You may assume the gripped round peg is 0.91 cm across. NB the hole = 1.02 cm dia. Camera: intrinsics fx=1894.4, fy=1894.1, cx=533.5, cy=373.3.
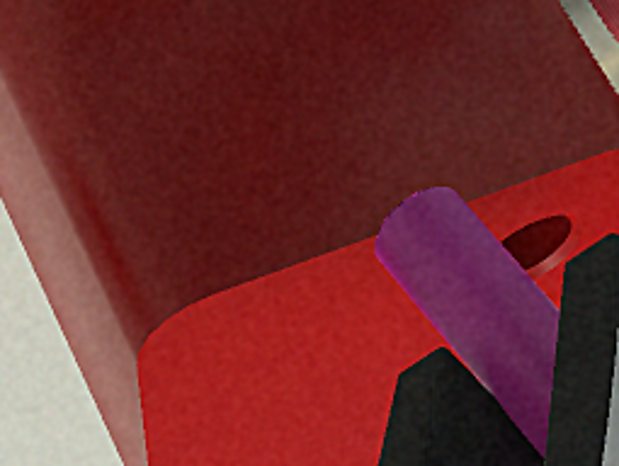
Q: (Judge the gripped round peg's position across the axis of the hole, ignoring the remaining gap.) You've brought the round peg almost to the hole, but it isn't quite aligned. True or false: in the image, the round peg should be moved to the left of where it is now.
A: False
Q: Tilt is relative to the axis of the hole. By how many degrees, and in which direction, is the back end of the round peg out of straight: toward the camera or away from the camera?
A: 3°, toward the camera
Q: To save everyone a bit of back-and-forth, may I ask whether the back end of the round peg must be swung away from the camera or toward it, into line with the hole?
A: Away
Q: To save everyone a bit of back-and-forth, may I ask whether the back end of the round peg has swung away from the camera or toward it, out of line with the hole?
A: Toward
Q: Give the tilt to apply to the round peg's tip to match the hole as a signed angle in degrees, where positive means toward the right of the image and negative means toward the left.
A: +10°
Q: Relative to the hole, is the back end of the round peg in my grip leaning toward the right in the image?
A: Yes
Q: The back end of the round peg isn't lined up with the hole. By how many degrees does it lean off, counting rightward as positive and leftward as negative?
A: +10°
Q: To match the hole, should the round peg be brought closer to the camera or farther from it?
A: Farther
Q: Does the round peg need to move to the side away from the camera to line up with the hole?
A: Yes
